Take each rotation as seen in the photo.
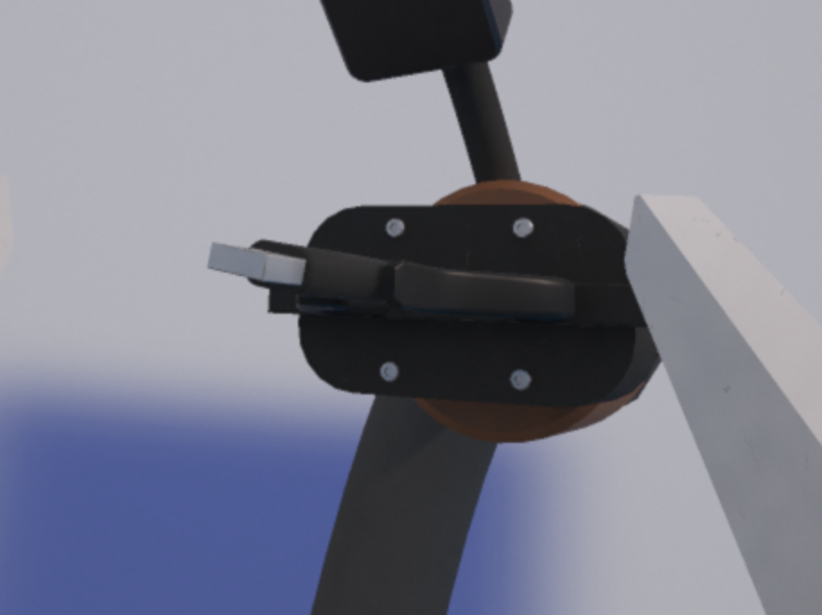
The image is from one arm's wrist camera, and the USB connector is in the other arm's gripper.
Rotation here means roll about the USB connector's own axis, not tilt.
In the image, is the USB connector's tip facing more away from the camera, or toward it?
Toward
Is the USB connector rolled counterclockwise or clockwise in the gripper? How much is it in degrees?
10° clockwise
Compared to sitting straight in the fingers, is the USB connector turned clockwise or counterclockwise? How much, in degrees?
10° clockwise
